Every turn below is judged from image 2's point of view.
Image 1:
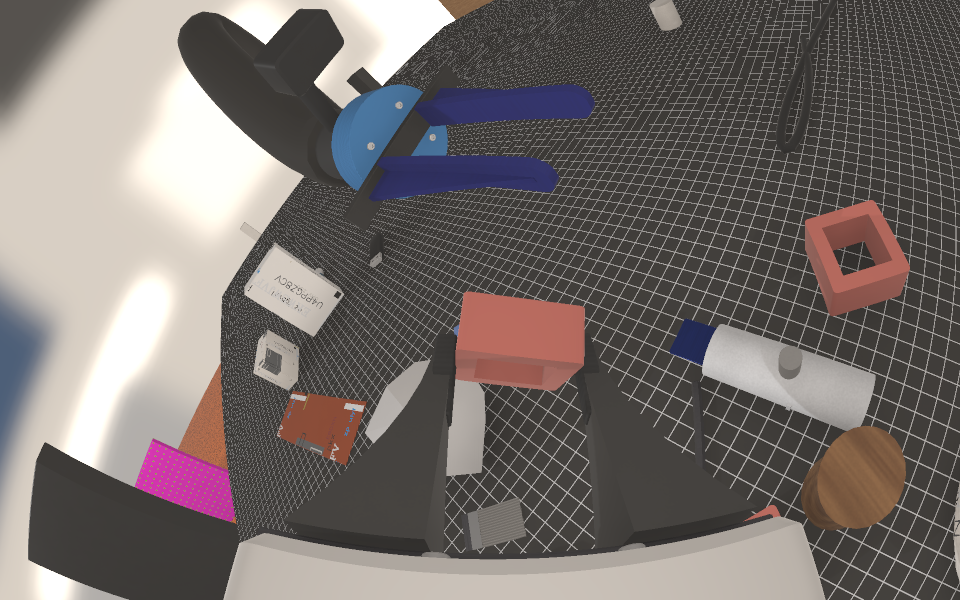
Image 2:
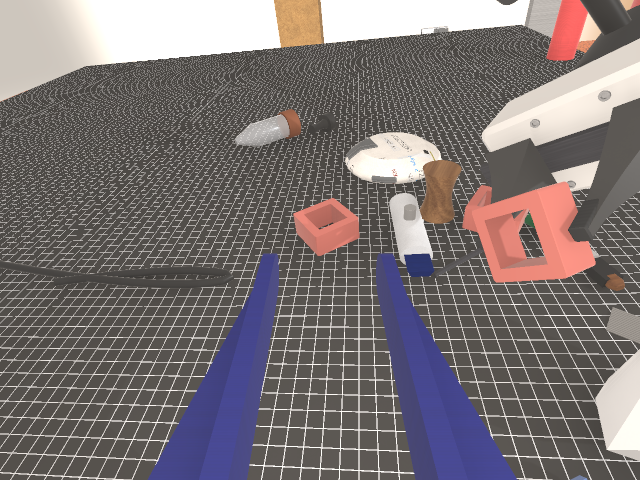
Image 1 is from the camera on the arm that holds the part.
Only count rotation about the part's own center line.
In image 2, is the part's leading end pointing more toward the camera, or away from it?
toward

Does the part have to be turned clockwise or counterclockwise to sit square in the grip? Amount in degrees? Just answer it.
5 deg clockwise

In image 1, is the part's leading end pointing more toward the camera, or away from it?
away
